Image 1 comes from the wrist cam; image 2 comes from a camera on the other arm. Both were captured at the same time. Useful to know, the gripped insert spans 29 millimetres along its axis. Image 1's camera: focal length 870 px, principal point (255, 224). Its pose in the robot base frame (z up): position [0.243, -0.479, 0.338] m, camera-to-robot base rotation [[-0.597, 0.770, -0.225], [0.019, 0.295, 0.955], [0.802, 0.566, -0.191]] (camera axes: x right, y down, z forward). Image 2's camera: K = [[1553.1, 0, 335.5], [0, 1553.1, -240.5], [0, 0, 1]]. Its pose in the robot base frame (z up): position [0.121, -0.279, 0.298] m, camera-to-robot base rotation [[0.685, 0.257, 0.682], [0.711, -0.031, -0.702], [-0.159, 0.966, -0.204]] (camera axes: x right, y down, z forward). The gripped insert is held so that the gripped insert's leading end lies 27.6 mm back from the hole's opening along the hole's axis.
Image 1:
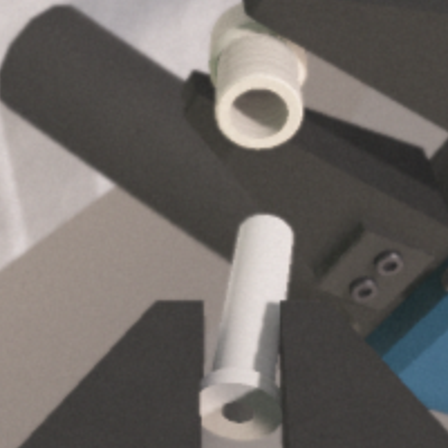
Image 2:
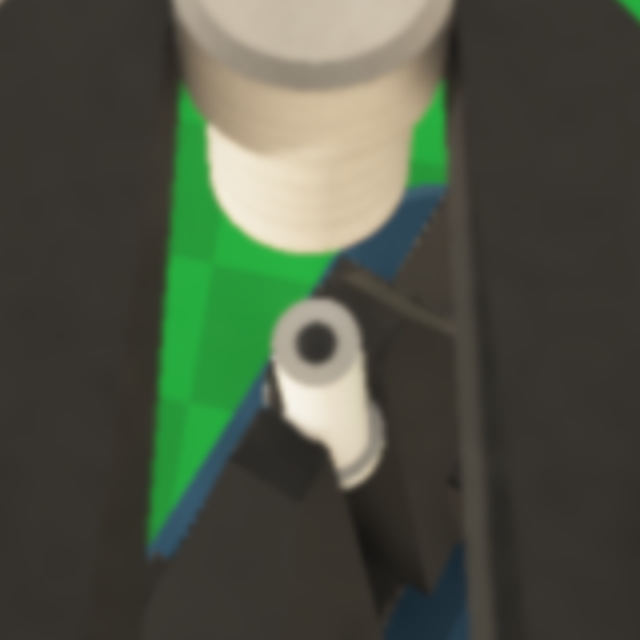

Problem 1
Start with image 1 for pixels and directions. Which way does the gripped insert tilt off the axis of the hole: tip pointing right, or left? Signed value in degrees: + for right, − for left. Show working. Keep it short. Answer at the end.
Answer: Tip at (265, 235)
20 mm back along its center line: (247, 349)
If it were straight, that would be at (269, 350)
The difference has a component of 21.5 px left
At about 8.82 px/mm, that's 21.5 / 8.82 = 2.4 mm
Its back end leans asin(2.4 / 20) = 7° that way, so its tip points right
Answer: 7
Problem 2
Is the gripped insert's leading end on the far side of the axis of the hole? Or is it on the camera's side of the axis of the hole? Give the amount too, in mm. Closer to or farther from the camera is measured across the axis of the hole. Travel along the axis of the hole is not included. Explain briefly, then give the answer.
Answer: Image 1: tip at (265, 235), hole at (258, 113)
Image 2: tip at (316, 343), hole at (309, 162)
Let g be the gap along the axis, d the offset away from image 1's camera, and s the offset to the right in image 1
s ≈ 0.5 mm
In image 1 it looks 15.9 mm out along the axis: 0.53 g + 0.85 d = 15.9
In image 2 it looks 0.8 mm across the axis (right is positive): 0.84 d - 0.54 s = 0.8
Solving: g = 28.0 mm, d = 1.3 mm
Answer: Far side, 1.3 mm
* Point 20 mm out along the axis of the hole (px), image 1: (260, 192)
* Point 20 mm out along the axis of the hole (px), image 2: (307, 288)
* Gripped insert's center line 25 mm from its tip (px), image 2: (330, 424)
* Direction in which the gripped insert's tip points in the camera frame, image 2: [-0.04, -0.60, -0.80]
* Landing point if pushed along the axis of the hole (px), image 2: (321, 177)
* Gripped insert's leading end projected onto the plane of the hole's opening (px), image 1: (262, 121)
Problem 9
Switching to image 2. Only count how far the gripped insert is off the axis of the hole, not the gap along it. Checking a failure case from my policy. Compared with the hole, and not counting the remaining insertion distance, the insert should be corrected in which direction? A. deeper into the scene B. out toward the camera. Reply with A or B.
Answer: A
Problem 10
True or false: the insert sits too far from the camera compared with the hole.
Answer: False
